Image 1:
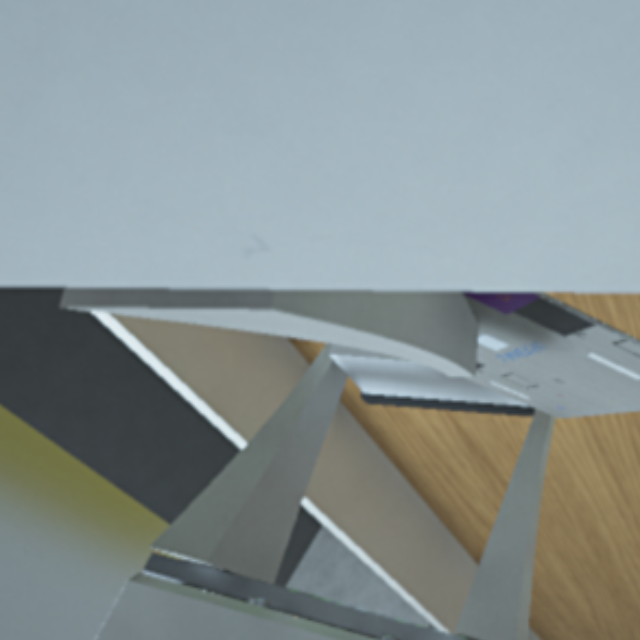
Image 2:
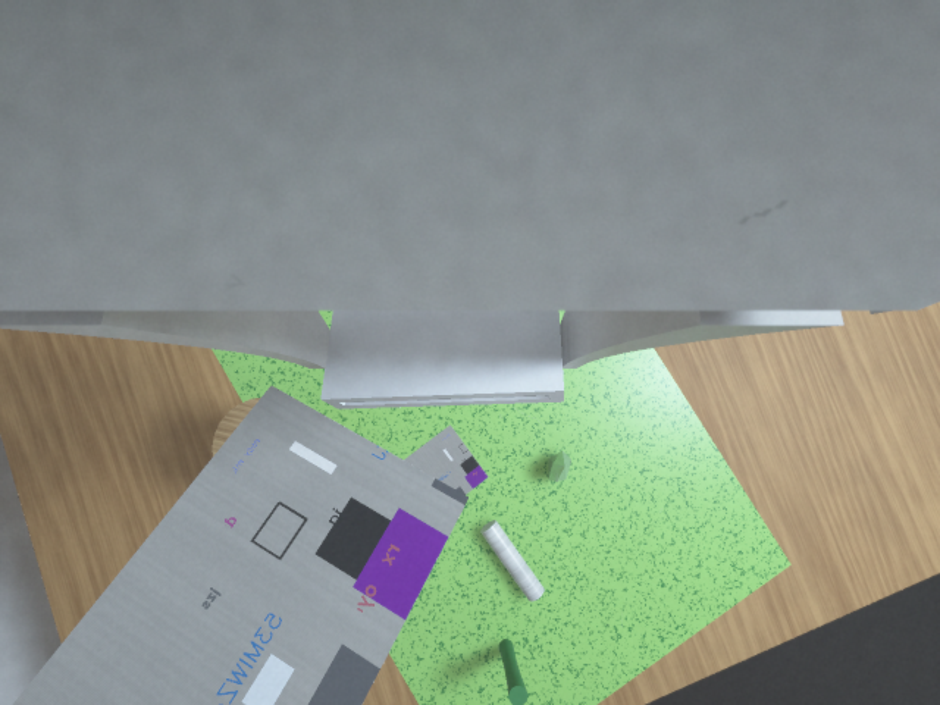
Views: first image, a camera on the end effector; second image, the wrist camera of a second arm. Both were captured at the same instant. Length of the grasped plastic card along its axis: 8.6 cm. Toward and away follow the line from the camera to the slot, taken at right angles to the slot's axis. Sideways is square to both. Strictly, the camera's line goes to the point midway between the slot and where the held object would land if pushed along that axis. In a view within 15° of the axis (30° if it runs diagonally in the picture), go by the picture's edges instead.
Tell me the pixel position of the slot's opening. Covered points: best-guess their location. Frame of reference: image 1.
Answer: (439, 346)

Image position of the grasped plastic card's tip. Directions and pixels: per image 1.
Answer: (473, 380)

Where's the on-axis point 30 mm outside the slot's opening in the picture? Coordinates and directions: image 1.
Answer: (417, 302)

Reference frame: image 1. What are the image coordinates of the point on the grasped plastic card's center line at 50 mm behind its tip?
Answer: (540, 359)

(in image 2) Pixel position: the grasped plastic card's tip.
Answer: (366, 439)

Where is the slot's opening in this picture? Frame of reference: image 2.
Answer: (441, 400)

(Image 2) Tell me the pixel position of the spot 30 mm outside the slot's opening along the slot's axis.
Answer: (436, 521)

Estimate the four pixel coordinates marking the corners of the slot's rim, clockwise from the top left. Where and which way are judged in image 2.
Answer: (343, 403), (545, 396), (545, 398), (346, 404)

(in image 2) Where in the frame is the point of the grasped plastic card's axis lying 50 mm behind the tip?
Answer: (214, 669)

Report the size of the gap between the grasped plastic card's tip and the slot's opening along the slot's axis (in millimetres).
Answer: 12.6 mm

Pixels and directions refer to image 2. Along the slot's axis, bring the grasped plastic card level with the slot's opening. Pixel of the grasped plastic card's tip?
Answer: (371, 387)

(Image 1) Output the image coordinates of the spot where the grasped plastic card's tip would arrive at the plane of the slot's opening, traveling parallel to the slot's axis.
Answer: (480, 395)

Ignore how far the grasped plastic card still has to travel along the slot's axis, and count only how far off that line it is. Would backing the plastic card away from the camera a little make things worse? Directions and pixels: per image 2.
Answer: No

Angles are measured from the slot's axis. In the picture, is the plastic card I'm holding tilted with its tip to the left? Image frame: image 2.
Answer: No

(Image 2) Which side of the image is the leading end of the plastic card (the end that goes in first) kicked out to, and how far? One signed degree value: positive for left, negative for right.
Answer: -27.9°

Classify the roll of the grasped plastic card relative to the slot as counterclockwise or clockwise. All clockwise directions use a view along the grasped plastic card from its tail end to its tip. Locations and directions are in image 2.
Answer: clockwise

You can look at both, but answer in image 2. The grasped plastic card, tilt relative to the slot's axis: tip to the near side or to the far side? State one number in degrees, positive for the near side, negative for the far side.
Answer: -2.7

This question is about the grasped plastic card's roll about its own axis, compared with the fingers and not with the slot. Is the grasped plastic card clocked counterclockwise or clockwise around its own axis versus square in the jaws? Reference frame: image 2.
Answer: clockwise
